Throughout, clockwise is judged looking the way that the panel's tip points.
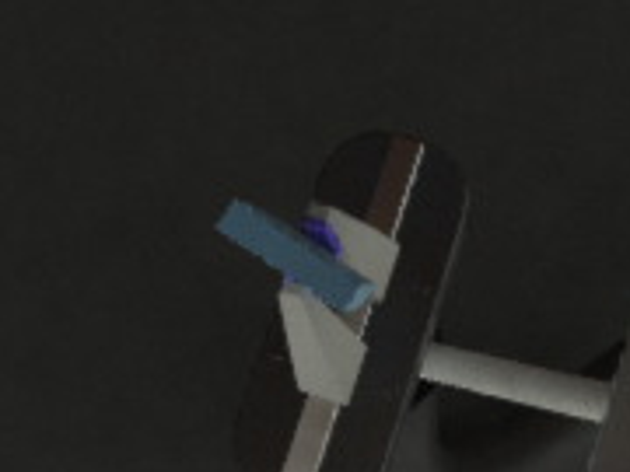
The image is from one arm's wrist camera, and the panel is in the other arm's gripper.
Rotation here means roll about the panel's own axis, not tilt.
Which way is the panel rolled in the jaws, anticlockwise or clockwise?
Anticlockwise
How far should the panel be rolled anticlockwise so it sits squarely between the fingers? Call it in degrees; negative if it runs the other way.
-16
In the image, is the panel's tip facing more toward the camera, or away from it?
Toward
